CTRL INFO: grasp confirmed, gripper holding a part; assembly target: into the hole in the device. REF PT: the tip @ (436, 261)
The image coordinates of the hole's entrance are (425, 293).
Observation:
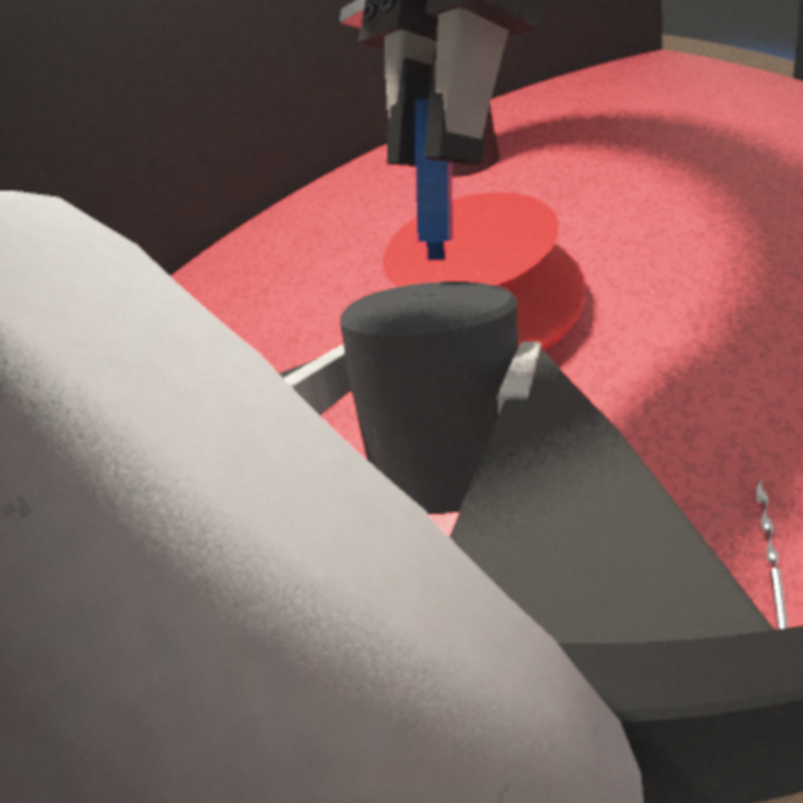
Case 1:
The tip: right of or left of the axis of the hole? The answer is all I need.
Right
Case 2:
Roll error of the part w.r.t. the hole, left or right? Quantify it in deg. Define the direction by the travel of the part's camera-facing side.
Unclear from this view: somewhere between 30° left and 14° right. A closer look or another angle would help.
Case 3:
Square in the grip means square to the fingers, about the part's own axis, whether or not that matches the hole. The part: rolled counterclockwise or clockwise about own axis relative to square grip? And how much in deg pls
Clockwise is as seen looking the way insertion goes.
Can't tell exactly from this view: somewhere between 11° counterclockwise and 55° counterclockwise. A closer look or another angle would help.
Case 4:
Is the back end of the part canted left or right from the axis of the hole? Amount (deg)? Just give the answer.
Right, 1°
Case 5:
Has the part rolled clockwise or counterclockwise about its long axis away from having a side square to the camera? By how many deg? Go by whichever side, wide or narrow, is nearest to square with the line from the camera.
Can't tell exactly from this view: probably between 51° clockwise and 6° clockwise. A closer look or another angle would help.
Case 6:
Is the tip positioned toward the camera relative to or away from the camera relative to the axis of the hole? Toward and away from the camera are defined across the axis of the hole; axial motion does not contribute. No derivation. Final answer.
Away
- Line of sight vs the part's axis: 80°
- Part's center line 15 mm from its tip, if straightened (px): (433, 205)
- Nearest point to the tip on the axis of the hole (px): (423, 267)
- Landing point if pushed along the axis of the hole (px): (437, 285)
